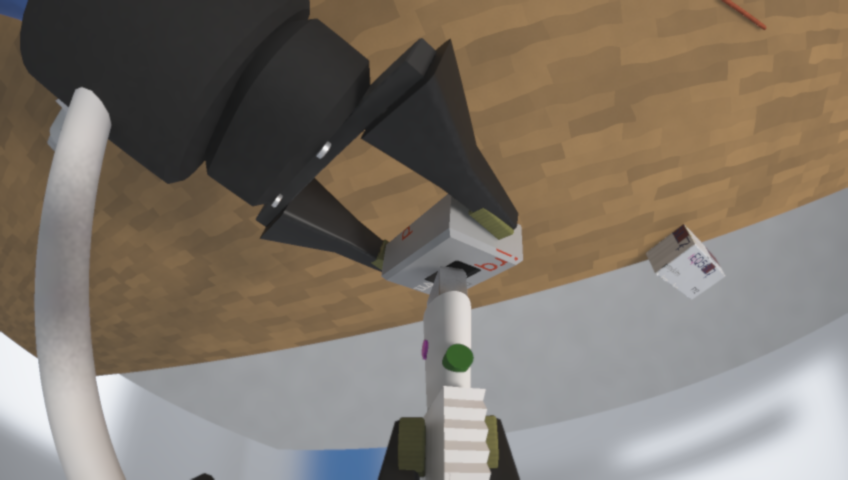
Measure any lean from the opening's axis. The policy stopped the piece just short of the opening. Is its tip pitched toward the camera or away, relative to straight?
Its tip is pitched away from the camera.
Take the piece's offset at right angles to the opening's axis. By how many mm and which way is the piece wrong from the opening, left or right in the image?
2 mm left
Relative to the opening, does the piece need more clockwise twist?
Yes.
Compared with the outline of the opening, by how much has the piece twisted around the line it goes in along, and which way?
Anticlockwise, 22°.
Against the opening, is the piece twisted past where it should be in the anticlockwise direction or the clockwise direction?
anticlockwise
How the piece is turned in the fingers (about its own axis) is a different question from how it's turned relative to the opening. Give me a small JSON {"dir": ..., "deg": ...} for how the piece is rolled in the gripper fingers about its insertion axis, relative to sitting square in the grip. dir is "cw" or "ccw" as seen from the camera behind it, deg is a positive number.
{"dir": "cw", "deg": 15}
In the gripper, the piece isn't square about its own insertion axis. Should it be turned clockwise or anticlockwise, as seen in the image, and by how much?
anticlockwise, 15°
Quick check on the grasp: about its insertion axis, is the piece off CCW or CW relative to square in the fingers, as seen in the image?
CW
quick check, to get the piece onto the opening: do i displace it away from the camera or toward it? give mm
away from the camera, 2 mm
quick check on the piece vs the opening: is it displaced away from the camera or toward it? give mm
toward the camera, 2 mm
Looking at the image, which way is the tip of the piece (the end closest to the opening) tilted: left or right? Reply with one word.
left
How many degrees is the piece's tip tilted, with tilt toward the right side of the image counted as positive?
-4°
